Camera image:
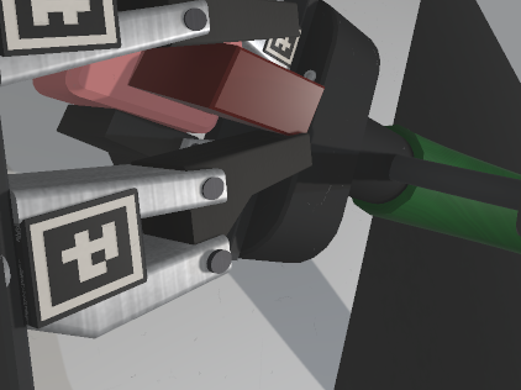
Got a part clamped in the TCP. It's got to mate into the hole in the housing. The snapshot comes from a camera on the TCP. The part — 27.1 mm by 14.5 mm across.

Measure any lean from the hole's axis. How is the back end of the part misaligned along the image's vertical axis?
Tilted down
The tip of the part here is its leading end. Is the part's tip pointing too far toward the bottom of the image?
No
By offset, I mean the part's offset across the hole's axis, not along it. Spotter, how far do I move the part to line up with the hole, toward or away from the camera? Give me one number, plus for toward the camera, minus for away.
-12.4 mm
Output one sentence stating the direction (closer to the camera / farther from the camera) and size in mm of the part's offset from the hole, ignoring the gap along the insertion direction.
The part is 12.4 mm closer to the camera.
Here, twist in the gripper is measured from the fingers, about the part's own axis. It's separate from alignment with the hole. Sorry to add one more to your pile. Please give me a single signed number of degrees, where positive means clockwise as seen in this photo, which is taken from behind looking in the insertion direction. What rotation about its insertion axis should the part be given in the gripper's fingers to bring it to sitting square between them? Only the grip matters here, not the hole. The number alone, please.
-28
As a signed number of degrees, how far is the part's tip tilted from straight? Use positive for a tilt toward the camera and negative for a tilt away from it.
-3°
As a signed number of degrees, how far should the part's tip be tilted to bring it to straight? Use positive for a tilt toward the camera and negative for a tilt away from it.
+3°
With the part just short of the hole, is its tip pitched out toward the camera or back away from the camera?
Back away from the camera
